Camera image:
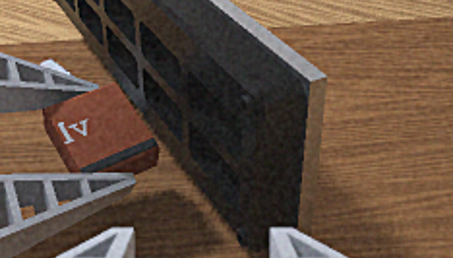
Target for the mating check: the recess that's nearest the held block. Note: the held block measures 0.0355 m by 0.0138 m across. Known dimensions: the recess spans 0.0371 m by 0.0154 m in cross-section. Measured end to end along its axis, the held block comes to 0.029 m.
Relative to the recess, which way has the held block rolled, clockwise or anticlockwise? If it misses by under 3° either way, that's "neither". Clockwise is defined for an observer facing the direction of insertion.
clockwise
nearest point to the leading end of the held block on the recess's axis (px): (134, 111)
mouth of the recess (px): (161, 104)
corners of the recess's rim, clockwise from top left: (141, 65), (182, 111), (183, 146), (144, 97)
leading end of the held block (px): (135, 123)

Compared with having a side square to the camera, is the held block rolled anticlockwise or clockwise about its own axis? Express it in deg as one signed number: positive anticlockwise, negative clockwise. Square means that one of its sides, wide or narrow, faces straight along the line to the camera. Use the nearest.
33

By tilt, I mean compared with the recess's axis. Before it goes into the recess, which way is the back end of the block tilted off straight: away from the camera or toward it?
The back end is tilted 3° toward the camera.

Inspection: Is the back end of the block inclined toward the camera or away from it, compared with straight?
The back end is inclined 3° toward the camera.

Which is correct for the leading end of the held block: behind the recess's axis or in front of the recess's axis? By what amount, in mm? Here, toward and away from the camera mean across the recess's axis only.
Unclear from this view: somewhere between 1.0 mm in front and 9.0 mm behind. A closer look or another angle would help.
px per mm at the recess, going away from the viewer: 0.8
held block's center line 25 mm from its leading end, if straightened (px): (71, 141)
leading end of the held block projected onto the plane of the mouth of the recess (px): (162, 115)

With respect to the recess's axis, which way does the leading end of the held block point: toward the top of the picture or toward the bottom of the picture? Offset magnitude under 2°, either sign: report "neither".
up

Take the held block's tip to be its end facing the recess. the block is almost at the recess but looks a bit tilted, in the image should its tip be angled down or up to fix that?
its tip should be angled down.
